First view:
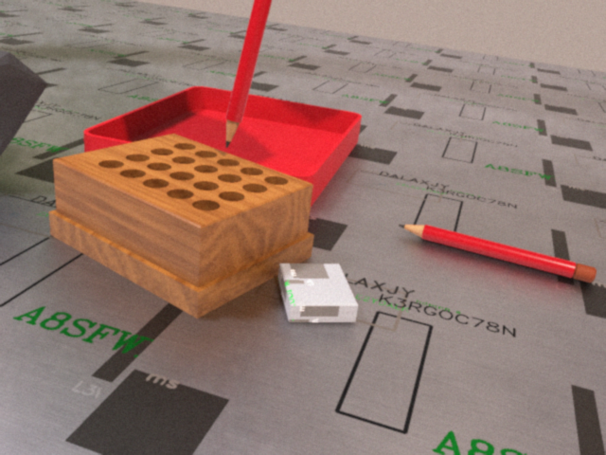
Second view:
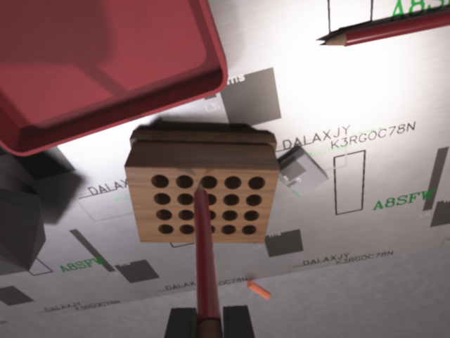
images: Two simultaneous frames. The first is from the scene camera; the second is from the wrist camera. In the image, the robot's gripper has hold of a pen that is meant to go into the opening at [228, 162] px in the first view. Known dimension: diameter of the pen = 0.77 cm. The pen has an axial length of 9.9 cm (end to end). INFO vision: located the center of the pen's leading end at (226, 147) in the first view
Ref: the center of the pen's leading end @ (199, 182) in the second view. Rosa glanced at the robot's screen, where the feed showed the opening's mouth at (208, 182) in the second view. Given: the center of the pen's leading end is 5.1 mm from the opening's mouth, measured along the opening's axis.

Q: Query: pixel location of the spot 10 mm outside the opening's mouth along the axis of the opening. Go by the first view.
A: (229, 142)
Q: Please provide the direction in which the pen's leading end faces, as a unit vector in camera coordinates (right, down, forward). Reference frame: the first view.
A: [-0.27, 0.91, 0.30]
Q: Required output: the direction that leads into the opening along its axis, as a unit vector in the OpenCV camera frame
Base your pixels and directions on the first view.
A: [-0.11, 0.90, 0.42]
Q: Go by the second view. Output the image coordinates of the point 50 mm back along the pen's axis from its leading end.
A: (203, 240)
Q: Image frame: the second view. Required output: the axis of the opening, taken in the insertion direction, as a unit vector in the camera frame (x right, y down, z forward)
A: [-0.04, -0.63, 0.77]
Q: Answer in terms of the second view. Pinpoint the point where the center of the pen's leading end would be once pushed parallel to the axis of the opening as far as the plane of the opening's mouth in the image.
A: (200, 176)
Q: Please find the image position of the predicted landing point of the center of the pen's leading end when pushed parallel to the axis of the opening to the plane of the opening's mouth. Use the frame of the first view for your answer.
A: (226, 157)
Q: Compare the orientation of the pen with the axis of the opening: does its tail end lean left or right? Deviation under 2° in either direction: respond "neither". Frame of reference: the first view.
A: Right
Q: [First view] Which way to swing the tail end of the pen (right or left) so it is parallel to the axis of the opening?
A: Left
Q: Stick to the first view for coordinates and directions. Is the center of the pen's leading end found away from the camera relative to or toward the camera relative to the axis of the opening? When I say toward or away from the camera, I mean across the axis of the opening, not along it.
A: Away
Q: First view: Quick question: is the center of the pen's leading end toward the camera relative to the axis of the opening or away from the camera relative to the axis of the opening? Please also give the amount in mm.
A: Away, 6.6 mm
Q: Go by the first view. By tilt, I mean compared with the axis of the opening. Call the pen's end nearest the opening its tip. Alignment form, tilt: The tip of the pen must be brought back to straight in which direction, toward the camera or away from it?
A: The tip must be brought back 5.5° away from the camera.
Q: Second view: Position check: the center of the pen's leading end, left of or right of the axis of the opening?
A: Left
